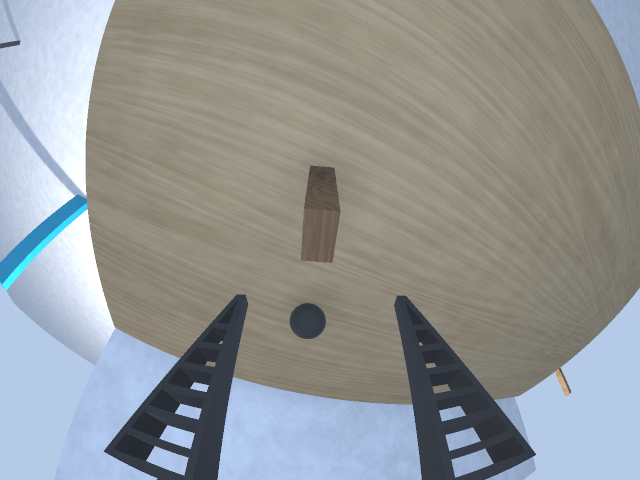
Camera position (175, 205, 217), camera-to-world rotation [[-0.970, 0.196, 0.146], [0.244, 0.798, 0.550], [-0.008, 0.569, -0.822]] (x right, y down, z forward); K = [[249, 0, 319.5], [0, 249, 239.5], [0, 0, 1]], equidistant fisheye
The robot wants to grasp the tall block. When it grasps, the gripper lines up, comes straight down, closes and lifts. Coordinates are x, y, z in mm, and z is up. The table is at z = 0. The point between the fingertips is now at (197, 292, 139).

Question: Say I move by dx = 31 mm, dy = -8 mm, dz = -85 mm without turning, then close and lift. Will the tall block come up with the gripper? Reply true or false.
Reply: false

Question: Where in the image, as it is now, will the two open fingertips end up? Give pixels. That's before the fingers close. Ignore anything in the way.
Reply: (233, 214) and (326, 213)

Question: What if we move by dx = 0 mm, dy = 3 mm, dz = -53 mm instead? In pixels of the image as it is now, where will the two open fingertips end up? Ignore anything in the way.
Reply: (267, 241) and (377, 241)

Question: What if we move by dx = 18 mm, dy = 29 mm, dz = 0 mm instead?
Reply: (241, 335) and (365, 338)

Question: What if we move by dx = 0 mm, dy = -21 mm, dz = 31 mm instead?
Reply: (204, 324) and (411, 328)

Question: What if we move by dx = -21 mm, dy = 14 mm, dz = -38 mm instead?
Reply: (301, 262) and (415, 262)
